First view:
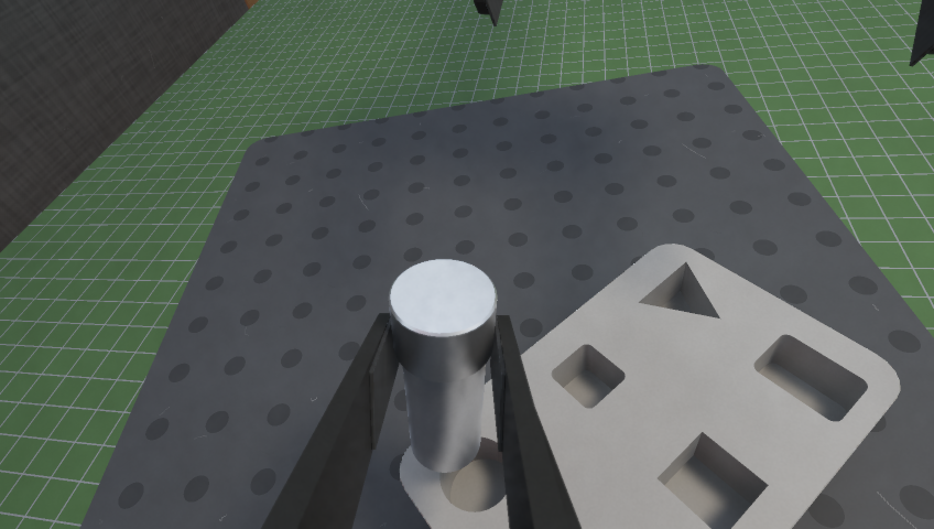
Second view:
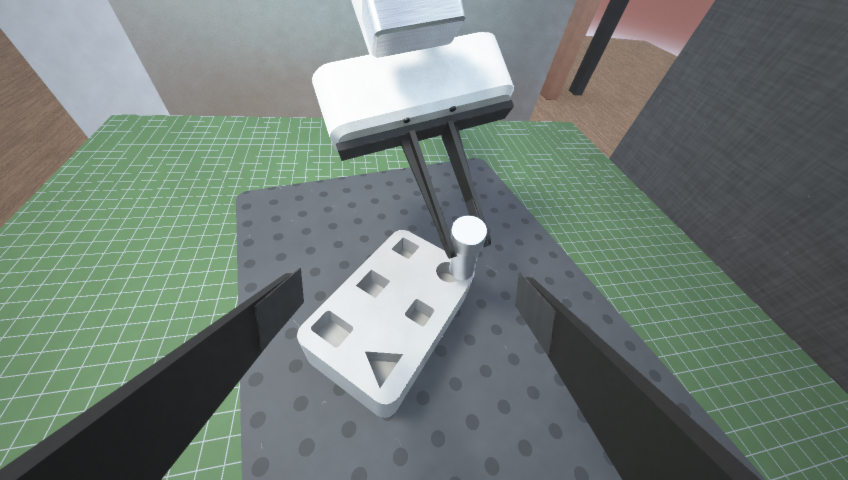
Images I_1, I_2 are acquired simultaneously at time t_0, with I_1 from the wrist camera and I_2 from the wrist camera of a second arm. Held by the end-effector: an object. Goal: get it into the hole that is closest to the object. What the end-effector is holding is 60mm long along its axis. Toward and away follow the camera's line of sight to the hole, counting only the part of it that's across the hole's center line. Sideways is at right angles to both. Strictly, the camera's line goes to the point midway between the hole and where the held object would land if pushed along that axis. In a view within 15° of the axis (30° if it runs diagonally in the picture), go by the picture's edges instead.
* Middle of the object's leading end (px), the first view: (445, 438)
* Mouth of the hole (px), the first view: (475, 472)
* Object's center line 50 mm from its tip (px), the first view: (443, 323)
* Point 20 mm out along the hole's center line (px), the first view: (464, 444)
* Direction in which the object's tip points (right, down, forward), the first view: [-0.02, 0.76, 0.65]
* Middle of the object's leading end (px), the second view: (461, 269)
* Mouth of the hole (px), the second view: (448, 271)
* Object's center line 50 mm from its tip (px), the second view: (467, 237)
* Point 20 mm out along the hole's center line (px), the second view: (452, 257)
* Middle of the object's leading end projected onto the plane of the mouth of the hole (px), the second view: (459, 276)
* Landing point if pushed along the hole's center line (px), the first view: (452, 452)

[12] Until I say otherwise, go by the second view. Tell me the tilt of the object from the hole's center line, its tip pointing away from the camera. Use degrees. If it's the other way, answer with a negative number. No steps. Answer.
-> 11.5

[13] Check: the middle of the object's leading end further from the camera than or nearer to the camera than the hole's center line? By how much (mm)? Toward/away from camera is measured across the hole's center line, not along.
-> Nearer, 1 mm

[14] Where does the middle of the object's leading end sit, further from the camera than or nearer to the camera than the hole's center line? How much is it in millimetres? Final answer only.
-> Nearer, 1 mm

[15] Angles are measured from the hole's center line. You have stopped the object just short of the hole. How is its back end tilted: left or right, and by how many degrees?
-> Left, 4.1°

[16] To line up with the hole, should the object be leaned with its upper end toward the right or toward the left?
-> Its upper end should be leaned toward the right.
